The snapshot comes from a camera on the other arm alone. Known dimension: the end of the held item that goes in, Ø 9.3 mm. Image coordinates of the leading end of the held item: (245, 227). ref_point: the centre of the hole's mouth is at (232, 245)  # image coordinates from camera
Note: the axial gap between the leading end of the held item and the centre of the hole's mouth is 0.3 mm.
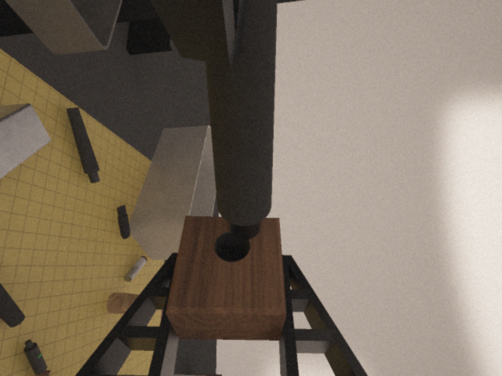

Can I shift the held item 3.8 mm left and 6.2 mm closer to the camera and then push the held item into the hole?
Yes. It's already straight, so go ahead.
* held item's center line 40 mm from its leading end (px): (242, 113)
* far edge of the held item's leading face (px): (244, 215)
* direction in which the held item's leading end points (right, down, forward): [0.00, 0.66, 0.75]
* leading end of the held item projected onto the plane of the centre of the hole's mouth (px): (245, 227)
